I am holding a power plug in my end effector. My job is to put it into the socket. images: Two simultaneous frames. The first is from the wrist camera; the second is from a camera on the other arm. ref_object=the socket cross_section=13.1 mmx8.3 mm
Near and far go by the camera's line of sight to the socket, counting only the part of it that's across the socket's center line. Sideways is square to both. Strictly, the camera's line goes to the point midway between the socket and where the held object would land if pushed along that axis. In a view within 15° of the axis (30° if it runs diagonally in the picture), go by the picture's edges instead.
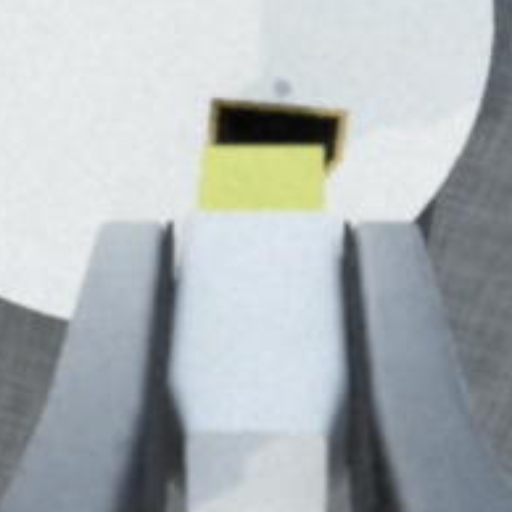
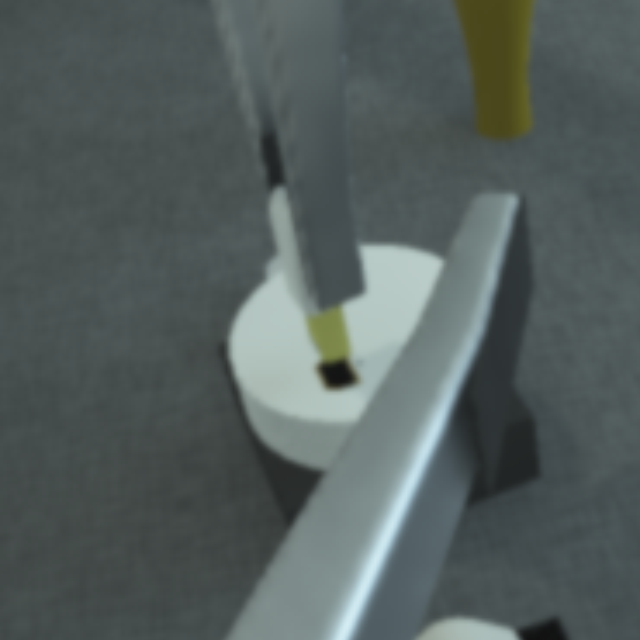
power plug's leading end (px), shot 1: [261, 178]
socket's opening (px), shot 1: [275, 145]
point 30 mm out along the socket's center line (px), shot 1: [277, 296]
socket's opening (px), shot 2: [336, 372]
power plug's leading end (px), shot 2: [330, 346]
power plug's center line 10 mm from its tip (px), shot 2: [323, 318]
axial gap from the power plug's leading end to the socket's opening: 8.0 mm
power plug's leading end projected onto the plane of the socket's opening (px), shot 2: [335, 368]
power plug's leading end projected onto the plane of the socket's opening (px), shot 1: [261, 142]
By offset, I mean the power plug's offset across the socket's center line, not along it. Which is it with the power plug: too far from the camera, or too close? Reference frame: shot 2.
Too far from the camera, 1.5 mm.
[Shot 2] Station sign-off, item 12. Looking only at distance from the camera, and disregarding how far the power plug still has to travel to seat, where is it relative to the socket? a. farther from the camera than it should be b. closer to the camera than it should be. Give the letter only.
a
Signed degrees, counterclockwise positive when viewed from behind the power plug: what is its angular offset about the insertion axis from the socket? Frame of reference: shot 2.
+6
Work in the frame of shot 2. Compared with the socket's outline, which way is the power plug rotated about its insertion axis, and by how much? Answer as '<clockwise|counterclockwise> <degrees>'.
counterclockwise 6
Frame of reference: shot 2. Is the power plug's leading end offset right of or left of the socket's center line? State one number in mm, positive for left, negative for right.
0.1
